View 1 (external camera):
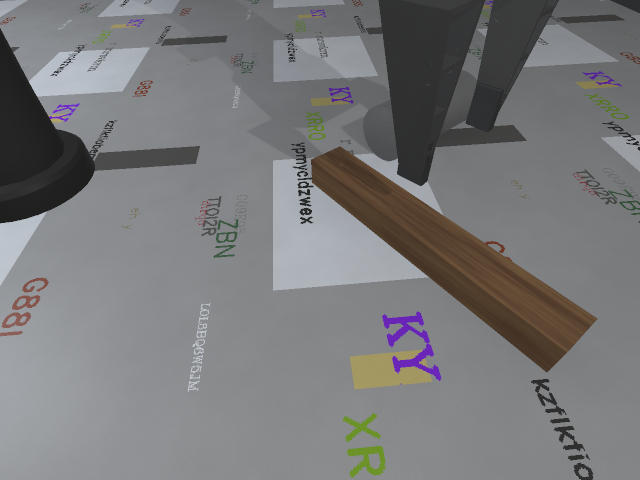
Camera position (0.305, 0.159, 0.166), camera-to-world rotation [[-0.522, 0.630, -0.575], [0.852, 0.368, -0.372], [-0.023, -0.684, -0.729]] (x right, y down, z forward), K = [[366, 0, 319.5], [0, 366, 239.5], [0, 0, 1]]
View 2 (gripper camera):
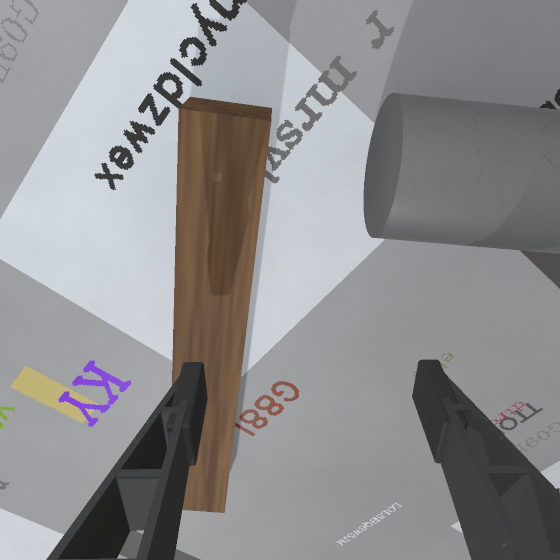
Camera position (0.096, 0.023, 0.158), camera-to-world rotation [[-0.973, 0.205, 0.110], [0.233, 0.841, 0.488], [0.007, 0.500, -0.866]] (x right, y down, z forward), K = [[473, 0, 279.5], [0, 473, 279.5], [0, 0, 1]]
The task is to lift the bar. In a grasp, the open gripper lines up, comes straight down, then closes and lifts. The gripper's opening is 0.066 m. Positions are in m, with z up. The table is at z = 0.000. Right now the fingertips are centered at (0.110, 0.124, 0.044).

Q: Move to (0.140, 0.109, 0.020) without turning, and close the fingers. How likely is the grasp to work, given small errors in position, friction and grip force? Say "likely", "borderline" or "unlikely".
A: borderline
